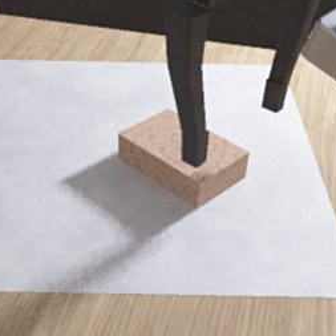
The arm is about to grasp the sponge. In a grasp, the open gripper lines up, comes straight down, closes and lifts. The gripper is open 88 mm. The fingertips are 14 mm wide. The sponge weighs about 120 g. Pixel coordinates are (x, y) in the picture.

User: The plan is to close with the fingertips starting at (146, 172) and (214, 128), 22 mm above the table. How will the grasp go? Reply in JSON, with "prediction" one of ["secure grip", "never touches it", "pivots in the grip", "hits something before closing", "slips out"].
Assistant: {"prediction": "secure grip"}
